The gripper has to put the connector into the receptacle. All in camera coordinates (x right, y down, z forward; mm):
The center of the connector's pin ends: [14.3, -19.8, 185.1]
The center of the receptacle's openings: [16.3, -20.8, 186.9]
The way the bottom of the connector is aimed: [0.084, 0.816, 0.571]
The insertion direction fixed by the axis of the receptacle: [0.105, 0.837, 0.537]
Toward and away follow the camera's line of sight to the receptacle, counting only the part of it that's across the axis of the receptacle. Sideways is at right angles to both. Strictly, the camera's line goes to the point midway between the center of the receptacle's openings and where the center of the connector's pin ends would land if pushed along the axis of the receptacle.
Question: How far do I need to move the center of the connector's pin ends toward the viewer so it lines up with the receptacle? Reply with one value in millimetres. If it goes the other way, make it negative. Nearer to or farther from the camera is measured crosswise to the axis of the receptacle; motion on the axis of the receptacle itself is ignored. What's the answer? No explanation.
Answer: -2
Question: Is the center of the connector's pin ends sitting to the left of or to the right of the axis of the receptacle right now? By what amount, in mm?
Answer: 2 mm left
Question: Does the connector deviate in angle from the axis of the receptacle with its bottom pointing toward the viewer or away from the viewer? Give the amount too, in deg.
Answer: 2° away
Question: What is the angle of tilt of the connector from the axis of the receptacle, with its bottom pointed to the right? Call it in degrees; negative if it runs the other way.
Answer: -1
